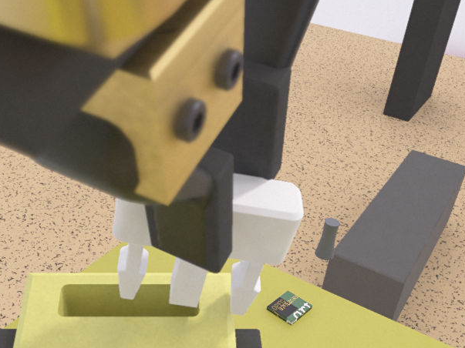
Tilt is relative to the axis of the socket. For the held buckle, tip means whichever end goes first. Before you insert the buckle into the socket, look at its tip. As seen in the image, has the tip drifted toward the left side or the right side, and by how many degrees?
The left side, 9 degrees
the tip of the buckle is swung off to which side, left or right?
left
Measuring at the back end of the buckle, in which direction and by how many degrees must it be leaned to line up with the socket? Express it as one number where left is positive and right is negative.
+9°
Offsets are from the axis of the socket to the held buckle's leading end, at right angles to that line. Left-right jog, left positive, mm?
12.4 mm
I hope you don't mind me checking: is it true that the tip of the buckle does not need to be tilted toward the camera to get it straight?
Yes
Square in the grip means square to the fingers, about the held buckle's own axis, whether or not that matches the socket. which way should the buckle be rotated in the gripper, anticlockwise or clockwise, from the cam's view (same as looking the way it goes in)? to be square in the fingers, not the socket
clockwise
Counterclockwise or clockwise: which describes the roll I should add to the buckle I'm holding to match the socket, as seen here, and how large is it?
Counterclockwise, 4°.
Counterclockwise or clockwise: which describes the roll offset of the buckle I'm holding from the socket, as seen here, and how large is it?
Clockwise, 4°.
